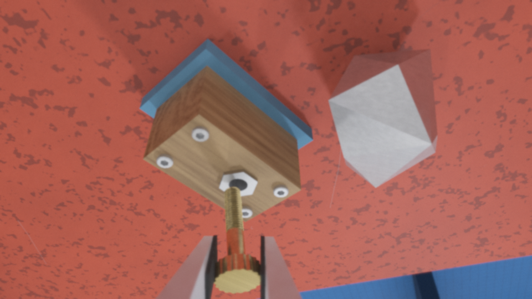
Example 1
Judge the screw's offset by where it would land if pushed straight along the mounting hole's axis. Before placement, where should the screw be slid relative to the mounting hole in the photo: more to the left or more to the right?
It should be slid more to the right.

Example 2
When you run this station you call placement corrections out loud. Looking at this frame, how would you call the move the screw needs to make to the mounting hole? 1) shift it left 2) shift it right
2

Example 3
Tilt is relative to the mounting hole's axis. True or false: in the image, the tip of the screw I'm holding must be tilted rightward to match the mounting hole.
True

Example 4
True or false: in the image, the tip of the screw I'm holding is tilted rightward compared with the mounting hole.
False
